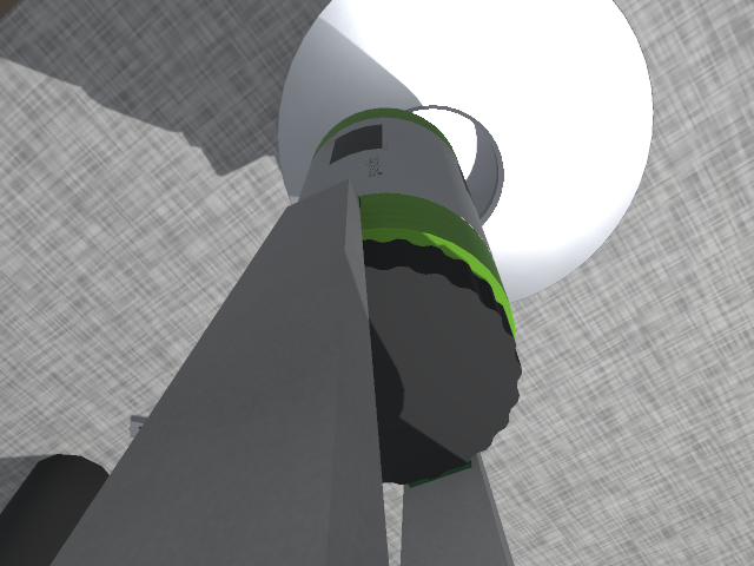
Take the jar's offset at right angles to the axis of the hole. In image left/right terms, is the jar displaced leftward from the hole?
Yes
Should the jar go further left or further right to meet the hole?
right
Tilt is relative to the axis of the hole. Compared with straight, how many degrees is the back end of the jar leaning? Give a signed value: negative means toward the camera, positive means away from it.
+2°
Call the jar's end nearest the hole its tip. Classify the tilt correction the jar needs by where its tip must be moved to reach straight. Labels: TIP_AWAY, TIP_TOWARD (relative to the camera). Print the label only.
TIP_AWAY
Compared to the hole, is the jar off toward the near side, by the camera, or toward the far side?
Toward the near side, 10 mm.
